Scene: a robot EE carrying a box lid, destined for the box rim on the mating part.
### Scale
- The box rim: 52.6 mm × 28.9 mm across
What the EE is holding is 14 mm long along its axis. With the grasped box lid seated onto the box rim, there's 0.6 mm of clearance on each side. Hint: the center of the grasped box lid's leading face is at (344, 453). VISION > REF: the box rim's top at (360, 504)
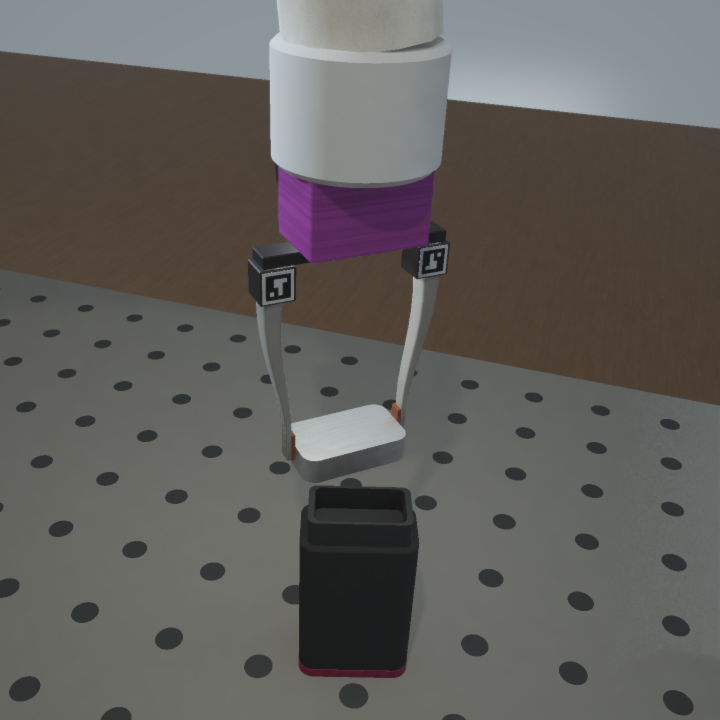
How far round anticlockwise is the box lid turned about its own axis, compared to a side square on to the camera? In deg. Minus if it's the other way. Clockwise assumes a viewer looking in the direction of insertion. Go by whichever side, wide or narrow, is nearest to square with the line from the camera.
27
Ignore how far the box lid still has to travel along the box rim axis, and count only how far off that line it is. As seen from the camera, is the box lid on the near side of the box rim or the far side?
far
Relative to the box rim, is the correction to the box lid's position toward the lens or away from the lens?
Toward the lens
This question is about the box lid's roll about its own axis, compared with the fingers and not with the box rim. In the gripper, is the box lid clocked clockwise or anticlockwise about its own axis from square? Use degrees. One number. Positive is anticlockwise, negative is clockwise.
0
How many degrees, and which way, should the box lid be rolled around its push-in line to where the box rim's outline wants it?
25° clockwise.
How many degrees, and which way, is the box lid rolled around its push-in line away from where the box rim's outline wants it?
25° counterclockwise.
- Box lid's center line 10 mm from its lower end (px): (345, 437)
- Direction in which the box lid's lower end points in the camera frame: [-0.03, 0.86, 0.52]
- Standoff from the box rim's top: 9 mm
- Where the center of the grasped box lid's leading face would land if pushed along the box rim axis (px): (344, 465)
